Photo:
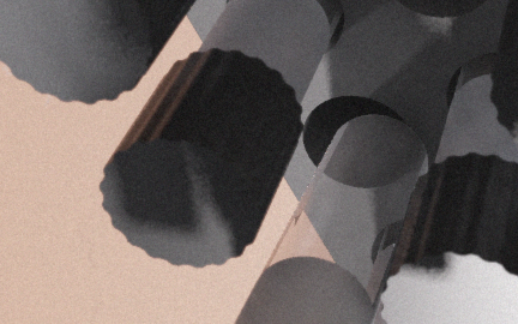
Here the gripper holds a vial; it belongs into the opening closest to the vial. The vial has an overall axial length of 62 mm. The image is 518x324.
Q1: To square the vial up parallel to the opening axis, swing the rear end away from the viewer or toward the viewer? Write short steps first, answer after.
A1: If it were straight, the vial would be seen about 40° from end-on
It's seen about 32° from end-on
Its rear end leans 40 - 32 = 8° toward the viewer, so its tip points away from the viewer
So: away
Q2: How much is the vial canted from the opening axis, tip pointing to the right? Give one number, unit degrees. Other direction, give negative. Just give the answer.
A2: +3
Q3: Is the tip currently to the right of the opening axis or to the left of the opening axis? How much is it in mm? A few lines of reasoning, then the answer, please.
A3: Tip at (380, 155), opening at (358, 142)
Gap along the axis ≈ 2.1 mm
Pushed straight in, it lands at (384, 145)
Its miss has a component of 24.9 px to the right
Scale that way ≈ 8.16 px/mm
Offset = 24.9 / 8.16 = 3.1 mm
So: 3.1 mm right
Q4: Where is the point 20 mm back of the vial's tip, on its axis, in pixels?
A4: (339, 249)
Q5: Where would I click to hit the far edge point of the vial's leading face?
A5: (367, 191)
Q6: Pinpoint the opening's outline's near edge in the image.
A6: (373, 99)
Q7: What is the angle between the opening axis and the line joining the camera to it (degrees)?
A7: 40
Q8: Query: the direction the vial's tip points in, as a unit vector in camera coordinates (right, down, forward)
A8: [0.12, -0.35, 0.93]
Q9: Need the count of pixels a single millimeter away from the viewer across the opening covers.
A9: 6.4
